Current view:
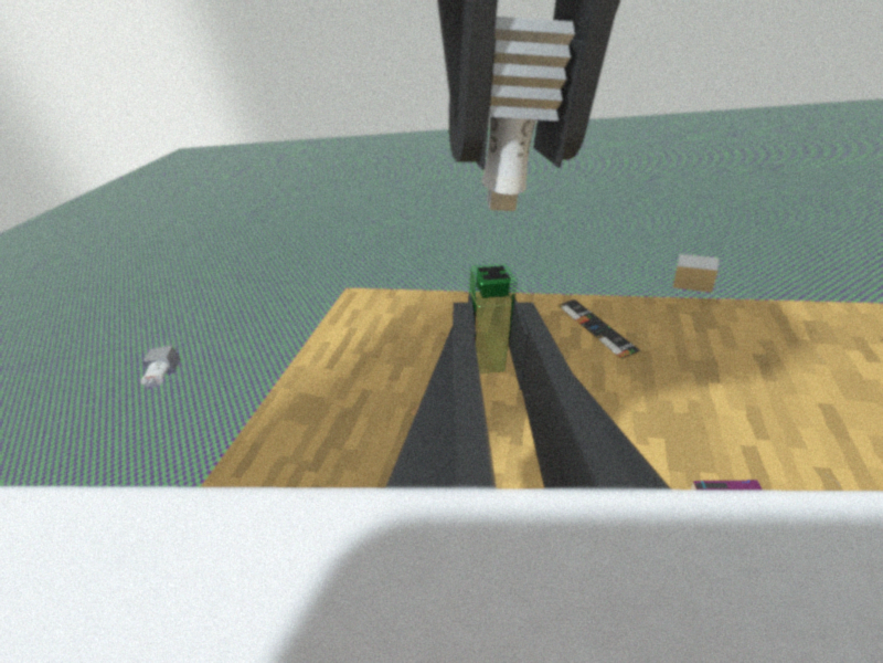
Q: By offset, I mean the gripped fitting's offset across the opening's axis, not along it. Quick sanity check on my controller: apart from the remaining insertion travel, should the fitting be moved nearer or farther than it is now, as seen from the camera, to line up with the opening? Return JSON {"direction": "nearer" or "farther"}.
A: {"direction": "nearer"}

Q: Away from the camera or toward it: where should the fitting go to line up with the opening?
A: Toward it

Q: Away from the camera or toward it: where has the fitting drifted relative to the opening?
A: Away from it

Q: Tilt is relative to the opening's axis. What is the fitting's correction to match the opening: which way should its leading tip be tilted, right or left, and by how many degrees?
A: Right, 1.6 degrees

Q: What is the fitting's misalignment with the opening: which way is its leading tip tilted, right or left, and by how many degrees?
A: Left, 1.6 degrees

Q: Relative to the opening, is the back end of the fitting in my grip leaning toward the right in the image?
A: Yes

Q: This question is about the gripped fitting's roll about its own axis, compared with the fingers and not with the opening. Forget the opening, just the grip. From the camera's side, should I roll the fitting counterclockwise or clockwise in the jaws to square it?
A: counterclockwise

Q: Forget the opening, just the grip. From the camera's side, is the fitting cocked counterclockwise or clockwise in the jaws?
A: clockwise

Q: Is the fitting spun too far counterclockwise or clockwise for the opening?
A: Clockwise

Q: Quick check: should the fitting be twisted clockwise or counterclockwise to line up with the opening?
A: counterclockwise
